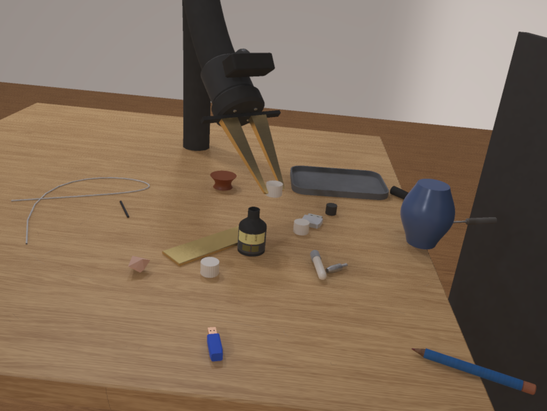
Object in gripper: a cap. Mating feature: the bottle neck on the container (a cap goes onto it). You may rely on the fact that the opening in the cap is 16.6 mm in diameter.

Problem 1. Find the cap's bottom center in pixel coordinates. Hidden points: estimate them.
(273, 194)

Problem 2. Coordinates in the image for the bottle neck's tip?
(254, 209)

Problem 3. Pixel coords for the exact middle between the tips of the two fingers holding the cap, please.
(274, 192)

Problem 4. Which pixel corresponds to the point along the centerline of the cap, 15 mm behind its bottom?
(274, 184)

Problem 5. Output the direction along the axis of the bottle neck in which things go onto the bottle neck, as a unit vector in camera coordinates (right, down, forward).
[-0.08, 0.91, 0.41]

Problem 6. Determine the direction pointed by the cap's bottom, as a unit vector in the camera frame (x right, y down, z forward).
[-0.08, 0.91, 0.40]

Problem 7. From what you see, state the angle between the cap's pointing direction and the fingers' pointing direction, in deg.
49 degrees

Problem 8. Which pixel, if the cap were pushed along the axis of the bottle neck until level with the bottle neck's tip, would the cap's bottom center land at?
(273, 199)

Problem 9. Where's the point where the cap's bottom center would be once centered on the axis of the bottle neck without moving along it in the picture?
(254, 203)

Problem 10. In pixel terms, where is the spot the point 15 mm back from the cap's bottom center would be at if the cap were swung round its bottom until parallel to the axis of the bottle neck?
(274, 184)

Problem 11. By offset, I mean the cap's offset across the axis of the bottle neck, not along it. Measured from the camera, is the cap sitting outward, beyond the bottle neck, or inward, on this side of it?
Outward
